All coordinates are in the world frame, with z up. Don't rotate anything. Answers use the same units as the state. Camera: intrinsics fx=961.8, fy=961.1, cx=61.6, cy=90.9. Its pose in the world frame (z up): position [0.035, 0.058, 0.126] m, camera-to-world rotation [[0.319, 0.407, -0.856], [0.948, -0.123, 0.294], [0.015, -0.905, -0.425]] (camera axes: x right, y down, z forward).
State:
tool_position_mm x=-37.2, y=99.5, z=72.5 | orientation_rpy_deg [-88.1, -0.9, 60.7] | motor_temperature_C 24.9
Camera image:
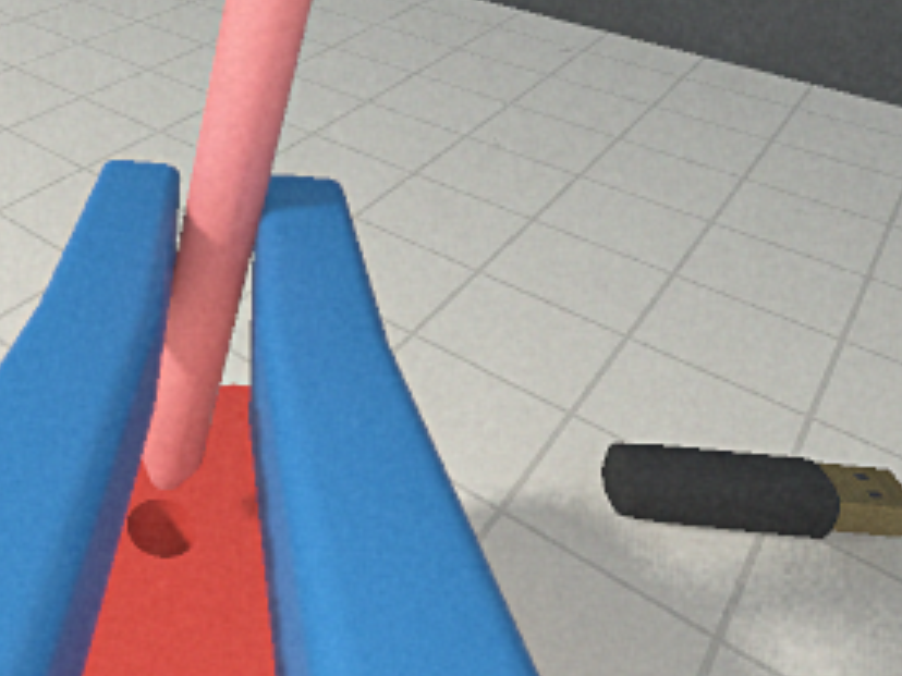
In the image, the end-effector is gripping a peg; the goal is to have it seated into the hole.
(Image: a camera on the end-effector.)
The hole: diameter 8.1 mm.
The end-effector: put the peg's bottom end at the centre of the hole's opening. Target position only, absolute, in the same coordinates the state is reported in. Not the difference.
x=-36.4, y=99.1, z=65.7
